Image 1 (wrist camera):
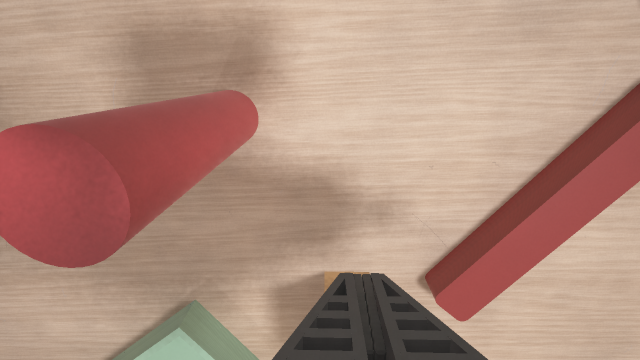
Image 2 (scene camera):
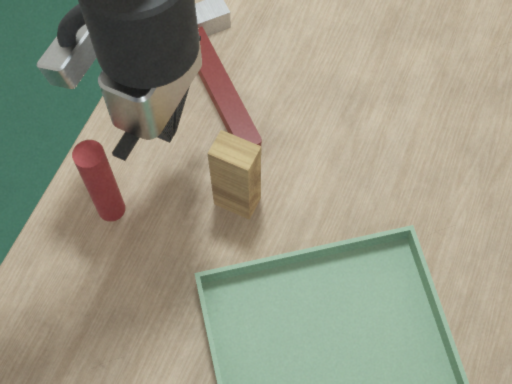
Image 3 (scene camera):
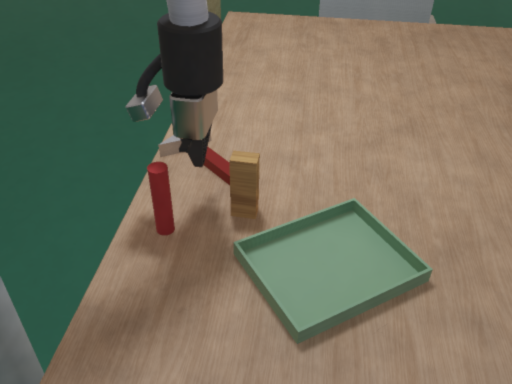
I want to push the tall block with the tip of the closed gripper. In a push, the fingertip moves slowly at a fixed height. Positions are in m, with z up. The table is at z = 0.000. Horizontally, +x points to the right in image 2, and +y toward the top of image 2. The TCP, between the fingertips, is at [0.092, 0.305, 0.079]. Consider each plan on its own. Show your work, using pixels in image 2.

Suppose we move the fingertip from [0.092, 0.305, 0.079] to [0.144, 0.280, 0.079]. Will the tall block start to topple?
Center of mass: [236, 177]
Path: [167, 135] to [227, 160]
The push is 0.079 m up, and the edge of the base is 0.019 m past the center of mass.
Tipping takes table friction over about 0.2, and most tables have more.
Answer: Yes

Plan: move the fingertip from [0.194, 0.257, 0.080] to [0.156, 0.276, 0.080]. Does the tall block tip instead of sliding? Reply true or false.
Center of mass: [236, 177]
Path: [287, 182] to [241, 163]
The push is 0.080 m up, and the edge of the base is 0.019 m past the center of mass.
Tipping takes table friction over about 0.2, and most tables have more.
Answer: true
